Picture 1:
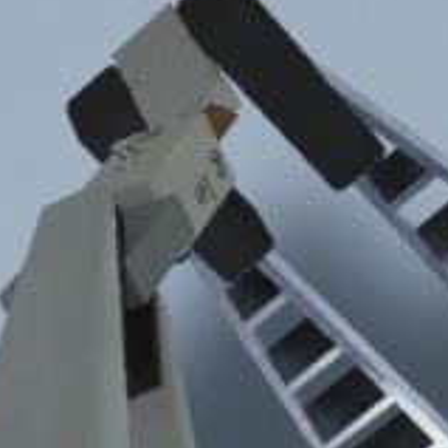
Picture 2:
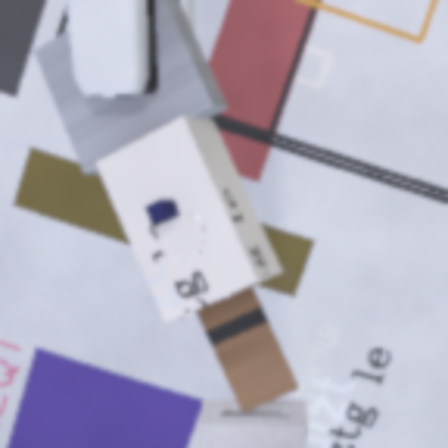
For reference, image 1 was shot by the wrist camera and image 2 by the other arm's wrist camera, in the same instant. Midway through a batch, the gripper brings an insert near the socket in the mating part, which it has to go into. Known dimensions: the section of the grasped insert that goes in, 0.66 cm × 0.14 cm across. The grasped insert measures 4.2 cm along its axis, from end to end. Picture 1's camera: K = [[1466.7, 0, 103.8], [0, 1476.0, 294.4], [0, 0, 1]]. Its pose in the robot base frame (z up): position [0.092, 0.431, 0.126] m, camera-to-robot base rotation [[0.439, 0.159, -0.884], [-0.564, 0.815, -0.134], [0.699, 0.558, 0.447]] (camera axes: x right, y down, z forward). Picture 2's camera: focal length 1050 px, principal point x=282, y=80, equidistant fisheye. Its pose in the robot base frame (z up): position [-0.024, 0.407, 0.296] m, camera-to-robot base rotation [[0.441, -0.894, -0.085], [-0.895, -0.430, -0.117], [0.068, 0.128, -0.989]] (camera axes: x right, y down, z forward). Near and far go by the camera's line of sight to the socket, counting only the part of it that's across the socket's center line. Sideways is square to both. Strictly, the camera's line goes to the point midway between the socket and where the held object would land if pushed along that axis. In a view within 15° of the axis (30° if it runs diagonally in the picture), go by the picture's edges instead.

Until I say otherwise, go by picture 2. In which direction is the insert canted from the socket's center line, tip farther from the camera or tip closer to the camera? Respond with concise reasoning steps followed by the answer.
If it were straight, the insert would be seen about 59° from end-on
It's seen about 86° from end-on
Its tail end leans 86 - 59 = 27° farther from the camera, so its tip points closer to the camera
Final answer: Closer
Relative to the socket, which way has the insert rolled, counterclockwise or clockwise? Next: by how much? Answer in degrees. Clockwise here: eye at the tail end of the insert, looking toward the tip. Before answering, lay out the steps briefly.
Across its tip, its midline runs from x=246, y=411 to x=300, y=387
Matched to the socket, that would run from x=244, y=412 to x=301, y=386
So it's rolled about 12° clockwise
Final answer: 12° clockwise
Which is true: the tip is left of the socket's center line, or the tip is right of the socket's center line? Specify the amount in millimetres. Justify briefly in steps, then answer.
Tip at x=273, y=399, socket at x=254, y=412
Gap along the axis ≈ 1.5 mm
Pushed straight in, it lands at x=272, y=412
Its miss has a component of 18.7 px right
Scale that way ≈ 10.08 px/mm
Offset = 18.7 / 10.08 = 1.9 mm
Final answer: 1.9 mm right
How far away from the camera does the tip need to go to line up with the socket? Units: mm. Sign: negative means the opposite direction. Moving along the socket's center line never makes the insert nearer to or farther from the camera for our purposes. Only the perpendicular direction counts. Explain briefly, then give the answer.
Picture 2: tip at x=273, y=399, socket at x=254, y=412
Picture 1: tip at x=214, y=117, socket at x=198, y=121
Let g be the gap along the axis, d the offset away from picture 2's camera, and s the offset to the right in picture 2
s ≈ 1.9 mm
In picture 2 it looks 1.3 mm out along the axis: 0.85 g + 0.52 d - 0.01 s = 1.3
In picture 1 it looks 0.5 mm out along the axis: 0.54 g - 0.82 d - 0.18 s = 0.5
Solving: g = 1.6 mm, d = 0.0 mm
Final answer: 0.0
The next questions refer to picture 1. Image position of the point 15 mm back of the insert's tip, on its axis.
x=169, y=173
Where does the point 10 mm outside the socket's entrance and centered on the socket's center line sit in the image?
x=222, y=162
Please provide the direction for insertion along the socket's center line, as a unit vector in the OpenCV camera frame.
[-0.22, -0.56, 0.80]
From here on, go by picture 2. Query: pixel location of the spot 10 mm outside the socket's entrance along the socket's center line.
x=254, y=322
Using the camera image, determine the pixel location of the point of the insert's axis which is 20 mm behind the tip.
x=189, y=216
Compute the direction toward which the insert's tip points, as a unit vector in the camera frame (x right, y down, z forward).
[0.42, 0.89, -0.19]
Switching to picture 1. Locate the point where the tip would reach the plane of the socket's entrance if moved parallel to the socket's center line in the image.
x=210, y=111
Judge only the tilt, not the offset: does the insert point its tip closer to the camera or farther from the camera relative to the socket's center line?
Farther
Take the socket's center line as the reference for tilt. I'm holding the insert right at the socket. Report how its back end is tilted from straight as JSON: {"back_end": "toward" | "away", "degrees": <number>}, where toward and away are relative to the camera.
{"back_end": "toward", "degrees": 20}
